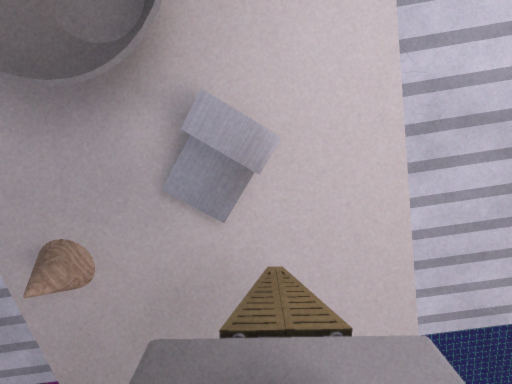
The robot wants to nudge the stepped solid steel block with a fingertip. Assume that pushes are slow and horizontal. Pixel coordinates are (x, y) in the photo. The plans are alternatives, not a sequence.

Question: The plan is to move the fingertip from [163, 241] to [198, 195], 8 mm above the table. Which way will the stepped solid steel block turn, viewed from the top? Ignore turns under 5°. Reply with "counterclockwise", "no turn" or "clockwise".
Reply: no turn

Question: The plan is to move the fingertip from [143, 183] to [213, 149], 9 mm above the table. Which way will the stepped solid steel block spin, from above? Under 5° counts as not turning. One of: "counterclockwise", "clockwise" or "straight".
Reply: counterclockwise

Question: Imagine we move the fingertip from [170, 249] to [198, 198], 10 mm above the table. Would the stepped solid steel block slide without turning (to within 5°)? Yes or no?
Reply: Yes

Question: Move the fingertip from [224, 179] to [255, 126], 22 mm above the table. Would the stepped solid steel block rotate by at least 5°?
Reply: Yes

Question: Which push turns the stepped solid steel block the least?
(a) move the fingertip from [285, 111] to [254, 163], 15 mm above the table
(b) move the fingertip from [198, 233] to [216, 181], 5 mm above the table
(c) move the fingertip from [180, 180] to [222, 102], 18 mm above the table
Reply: (b)
